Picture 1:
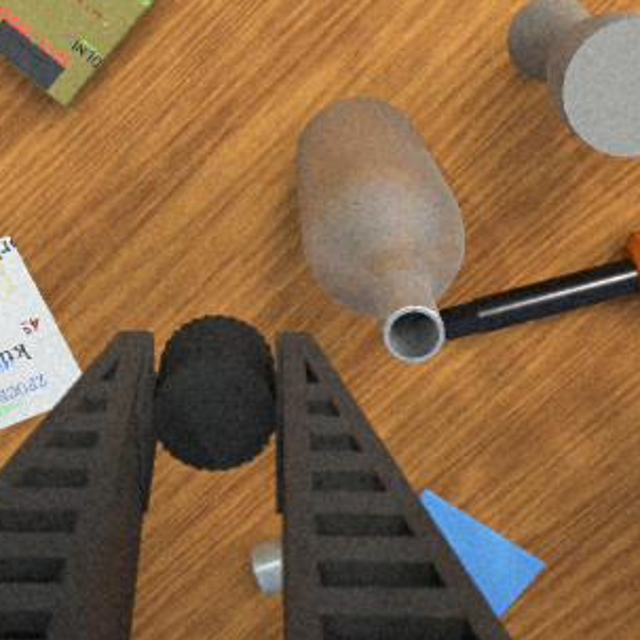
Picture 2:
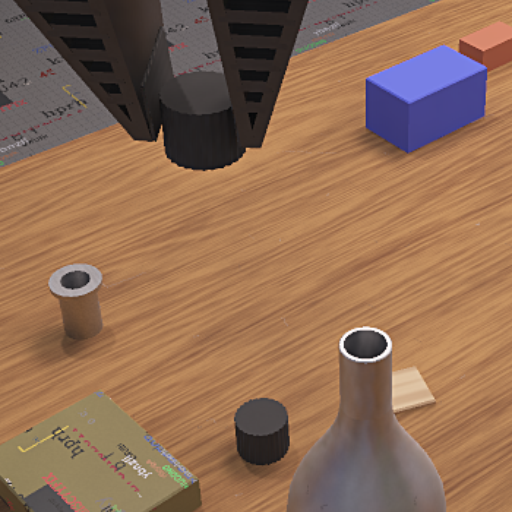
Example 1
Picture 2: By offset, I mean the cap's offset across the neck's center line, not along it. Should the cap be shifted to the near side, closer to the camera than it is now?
Yes
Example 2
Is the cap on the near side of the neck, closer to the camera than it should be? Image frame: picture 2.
No
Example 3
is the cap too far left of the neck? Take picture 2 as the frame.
yes
